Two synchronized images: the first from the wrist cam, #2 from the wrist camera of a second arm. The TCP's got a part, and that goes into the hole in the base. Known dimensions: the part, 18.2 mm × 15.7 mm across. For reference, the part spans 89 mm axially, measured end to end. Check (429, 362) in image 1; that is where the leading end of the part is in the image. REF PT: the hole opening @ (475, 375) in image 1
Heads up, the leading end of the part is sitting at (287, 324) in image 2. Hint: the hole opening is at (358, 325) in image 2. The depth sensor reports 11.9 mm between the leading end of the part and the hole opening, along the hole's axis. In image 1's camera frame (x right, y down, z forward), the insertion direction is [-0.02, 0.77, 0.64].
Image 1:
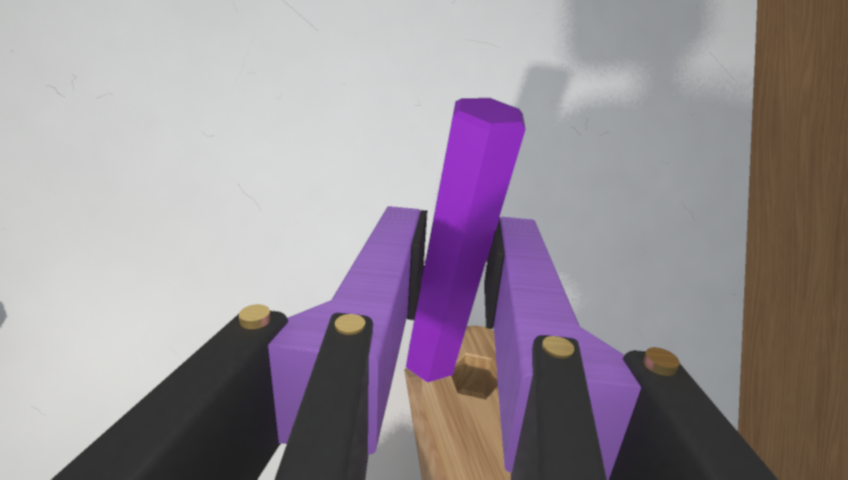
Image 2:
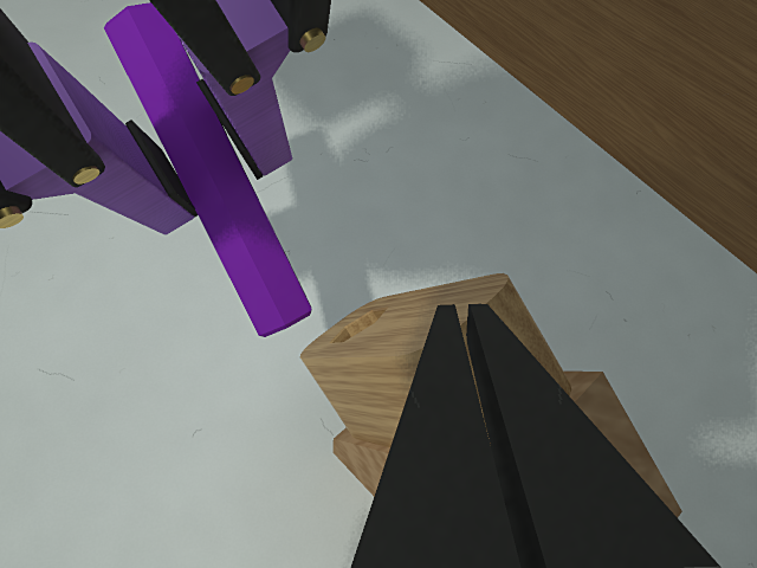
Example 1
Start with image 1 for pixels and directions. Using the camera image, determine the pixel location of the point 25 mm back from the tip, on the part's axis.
(441, 311)

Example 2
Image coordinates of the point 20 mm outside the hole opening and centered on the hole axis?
(480, 340)

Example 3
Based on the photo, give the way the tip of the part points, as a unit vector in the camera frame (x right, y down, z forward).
[-0.14, 0.78, 0.61]

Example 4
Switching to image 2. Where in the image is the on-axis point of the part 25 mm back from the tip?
(247, 242)

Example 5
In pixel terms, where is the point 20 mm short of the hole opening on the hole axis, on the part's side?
(321, 266)

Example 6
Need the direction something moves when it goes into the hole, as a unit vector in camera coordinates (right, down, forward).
[0.52, 0.84, 0.17]

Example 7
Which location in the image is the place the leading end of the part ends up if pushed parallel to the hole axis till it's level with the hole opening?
(311, 359)

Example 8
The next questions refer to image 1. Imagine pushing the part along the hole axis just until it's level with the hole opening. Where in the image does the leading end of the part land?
(428, 382)

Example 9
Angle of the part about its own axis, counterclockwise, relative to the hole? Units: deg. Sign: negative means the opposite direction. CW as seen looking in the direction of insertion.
-22.9

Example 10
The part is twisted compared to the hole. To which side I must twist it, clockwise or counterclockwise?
Counterclockwise

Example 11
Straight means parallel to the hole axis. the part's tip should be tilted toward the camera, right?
no

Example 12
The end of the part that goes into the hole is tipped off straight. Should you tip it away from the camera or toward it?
away

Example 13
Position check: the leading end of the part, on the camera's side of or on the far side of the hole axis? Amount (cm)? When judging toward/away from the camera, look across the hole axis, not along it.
0.53 cm to the camera's side

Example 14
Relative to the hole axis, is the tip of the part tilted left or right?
left

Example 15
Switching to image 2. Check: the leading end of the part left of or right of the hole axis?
left

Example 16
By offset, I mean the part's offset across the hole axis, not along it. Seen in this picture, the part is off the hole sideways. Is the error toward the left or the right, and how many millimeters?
Toward the left, 16.6 mm
